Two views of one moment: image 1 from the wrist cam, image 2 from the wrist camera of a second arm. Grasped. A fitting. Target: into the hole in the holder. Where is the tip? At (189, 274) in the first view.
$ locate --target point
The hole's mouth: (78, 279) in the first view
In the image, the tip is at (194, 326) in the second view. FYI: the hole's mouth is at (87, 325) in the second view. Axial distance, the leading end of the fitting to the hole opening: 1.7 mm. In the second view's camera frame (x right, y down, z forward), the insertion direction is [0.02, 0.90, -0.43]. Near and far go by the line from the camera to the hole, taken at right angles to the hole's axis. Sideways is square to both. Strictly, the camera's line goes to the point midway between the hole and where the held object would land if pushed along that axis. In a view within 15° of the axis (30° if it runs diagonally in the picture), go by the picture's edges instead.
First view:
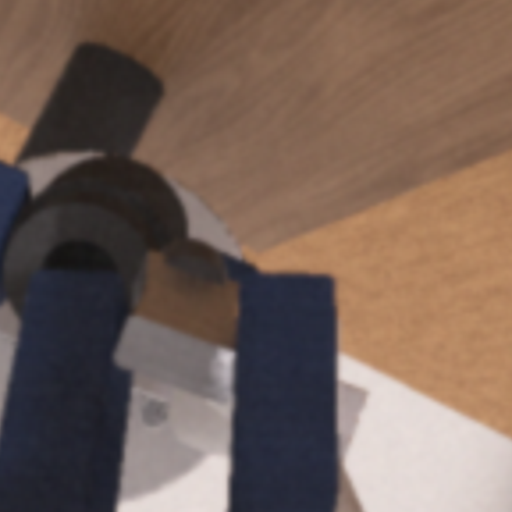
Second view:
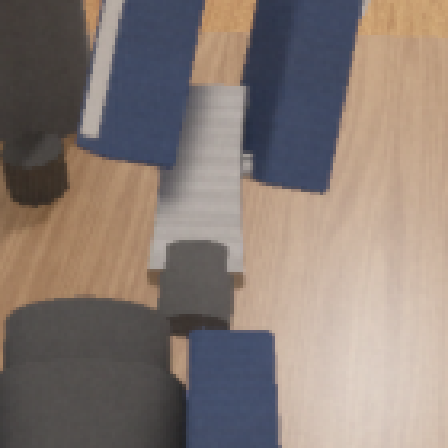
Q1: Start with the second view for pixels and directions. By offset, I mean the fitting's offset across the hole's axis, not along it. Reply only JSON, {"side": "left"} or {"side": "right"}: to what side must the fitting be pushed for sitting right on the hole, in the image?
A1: {"side": "left"}

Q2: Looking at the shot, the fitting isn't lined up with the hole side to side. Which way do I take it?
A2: Left

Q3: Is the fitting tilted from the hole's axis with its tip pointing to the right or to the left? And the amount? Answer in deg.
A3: Left, 3.4 degrees

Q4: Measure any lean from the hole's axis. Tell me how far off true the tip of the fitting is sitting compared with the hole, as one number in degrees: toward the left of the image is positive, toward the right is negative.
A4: 3.4°

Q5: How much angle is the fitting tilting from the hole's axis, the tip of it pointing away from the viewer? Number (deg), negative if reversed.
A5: -1.2

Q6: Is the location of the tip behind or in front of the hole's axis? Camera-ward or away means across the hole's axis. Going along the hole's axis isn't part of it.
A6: Behind

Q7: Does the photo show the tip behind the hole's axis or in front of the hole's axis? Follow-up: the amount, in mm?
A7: Behind, 5 mm

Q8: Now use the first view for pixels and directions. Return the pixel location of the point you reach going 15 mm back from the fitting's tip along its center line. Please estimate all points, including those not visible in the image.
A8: (184, 312)

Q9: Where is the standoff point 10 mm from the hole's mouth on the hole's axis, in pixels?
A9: (62, 303)

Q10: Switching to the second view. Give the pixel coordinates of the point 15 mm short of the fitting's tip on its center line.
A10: (199, 205)

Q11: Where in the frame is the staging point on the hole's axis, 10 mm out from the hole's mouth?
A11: (88, 238)

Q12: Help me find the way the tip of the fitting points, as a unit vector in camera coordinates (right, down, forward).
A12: [-0.04, 0.89, -0.45]

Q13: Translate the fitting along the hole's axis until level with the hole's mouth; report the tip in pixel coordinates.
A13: (194, 341)

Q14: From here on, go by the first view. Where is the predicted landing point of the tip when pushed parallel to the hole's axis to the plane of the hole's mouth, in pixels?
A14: (190, 270)
